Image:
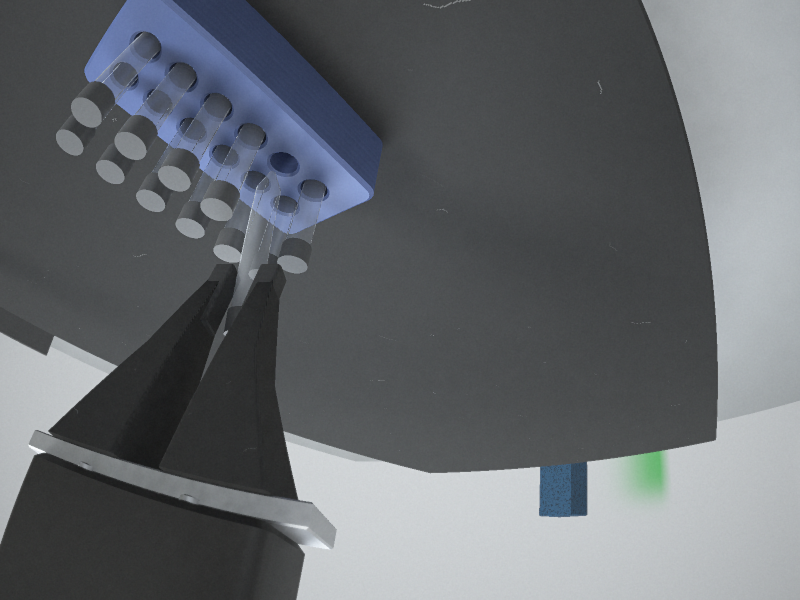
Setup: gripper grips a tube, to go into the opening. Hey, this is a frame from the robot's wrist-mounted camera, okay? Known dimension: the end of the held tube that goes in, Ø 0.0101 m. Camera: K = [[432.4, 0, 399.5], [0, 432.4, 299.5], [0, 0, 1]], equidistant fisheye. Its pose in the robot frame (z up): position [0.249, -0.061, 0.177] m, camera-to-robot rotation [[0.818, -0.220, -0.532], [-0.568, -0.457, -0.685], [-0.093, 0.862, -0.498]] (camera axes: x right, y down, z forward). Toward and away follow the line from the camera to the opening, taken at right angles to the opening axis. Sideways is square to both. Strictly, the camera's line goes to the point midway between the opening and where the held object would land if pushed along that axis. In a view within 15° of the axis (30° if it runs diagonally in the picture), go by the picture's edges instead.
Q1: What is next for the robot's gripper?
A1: Tilt the tube's back end 7° left and 3° closer to the camera, pivoting on its leading end. Move the tube 2.9 mm right and 1.7 mm closer to the camera. Then slide it straight in.
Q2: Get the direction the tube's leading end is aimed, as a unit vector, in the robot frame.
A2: [-0.01, 0.12, -0.99]
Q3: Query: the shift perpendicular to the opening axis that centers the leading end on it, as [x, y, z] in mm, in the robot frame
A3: [2.8, -1.7, 0.0]
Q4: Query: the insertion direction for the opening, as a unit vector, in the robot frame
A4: [0.00, 0.00, -1.00]
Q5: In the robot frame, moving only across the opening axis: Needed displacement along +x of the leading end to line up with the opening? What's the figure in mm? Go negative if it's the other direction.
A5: 2.8
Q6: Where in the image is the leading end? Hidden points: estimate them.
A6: [272, 173]
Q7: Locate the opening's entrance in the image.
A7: [283, 164]
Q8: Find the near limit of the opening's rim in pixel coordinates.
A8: [287, 155]
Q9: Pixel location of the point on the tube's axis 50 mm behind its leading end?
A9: [250, 281]
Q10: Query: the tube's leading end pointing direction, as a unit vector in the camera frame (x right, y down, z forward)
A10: [0.01, -0.91, 0.42]
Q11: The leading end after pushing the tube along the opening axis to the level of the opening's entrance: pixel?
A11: [275, 165]
